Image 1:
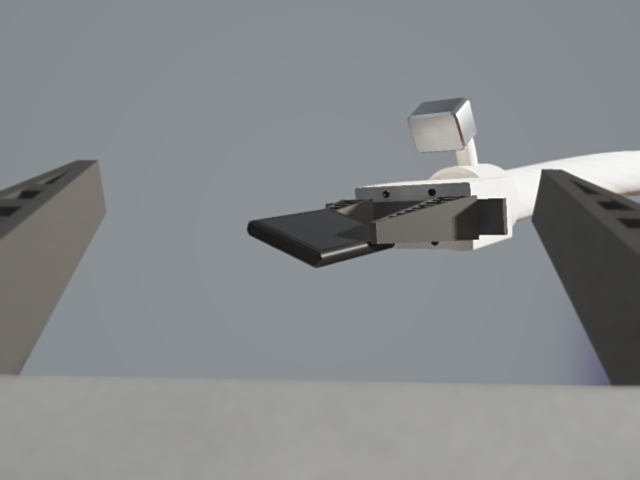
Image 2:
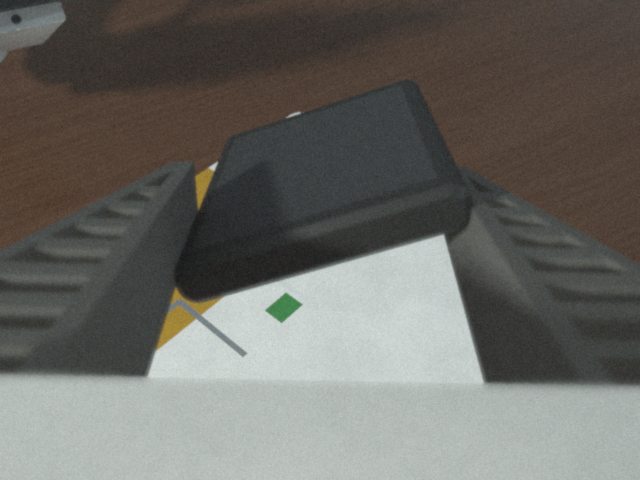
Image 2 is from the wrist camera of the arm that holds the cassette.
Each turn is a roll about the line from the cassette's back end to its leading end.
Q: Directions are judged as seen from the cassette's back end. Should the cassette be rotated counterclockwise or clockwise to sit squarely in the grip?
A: clockwise
